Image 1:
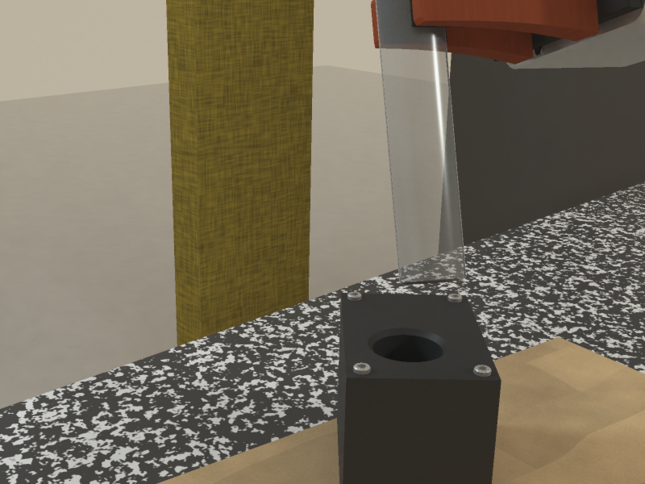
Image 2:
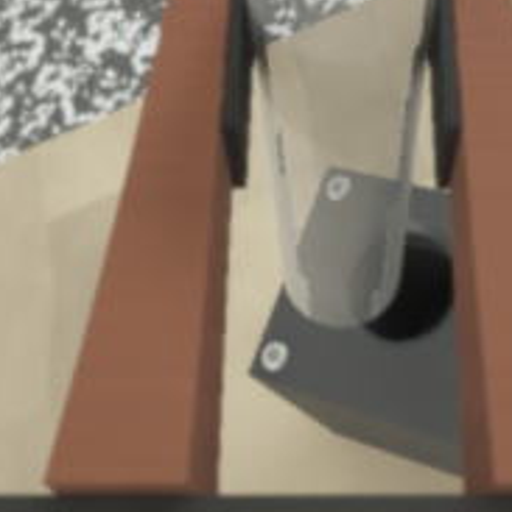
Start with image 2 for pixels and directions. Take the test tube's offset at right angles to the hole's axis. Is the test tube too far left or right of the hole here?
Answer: left
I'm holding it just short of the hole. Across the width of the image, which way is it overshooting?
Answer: To the left.
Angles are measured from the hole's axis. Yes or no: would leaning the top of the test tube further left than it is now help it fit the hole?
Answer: yes
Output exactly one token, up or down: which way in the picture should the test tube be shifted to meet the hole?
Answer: up
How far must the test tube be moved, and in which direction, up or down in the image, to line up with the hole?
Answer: 6.0 mm up
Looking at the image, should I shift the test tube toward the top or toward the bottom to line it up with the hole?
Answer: Shift it toward the top of the image.
